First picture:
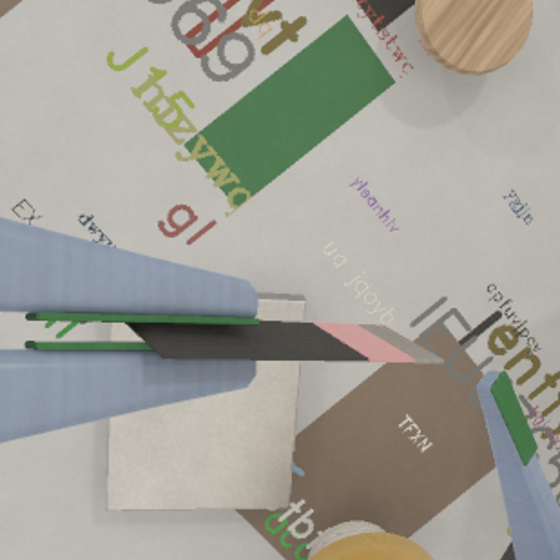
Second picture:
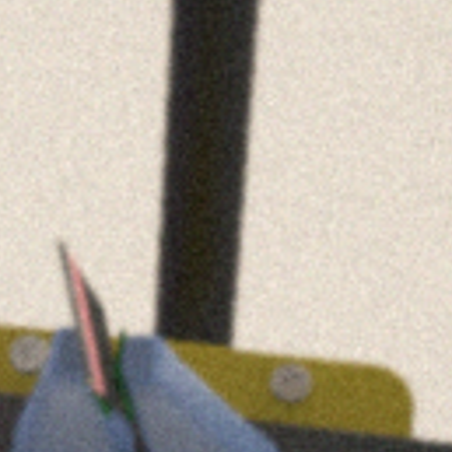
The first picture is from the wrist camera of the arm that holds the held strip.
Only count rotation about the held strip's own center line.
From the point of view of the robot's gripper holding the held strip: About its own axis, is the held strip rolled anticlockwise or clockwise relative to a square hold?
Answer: Clockwise
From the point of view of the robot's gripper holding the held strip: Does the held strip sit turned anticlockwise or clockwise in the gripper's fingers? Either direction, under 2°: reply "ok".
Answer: Clockwise
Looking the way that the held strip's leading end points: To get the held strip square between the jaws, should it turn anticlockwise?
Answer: Yes
